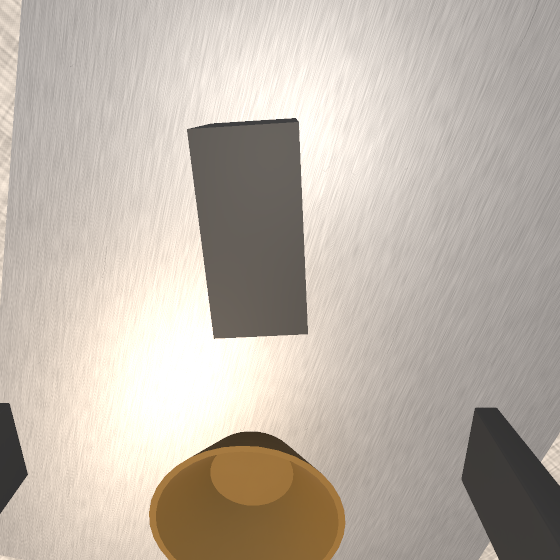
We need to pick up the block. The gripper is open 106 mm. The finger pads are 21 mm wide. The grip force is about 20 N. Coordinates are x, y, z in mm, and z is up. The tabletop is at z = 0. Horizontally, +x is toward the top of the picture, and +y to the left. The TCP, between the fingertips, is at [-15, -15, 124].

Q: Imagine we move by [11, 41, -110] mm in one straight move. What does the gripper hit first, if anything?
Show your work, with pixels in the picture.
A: Path of the gripper's tip: [242, 442] to [174, 254]
Height above the table: 124 mm to 14 mm
After 101 mm, a finger hits the block at [306, 314].
Answer: The block
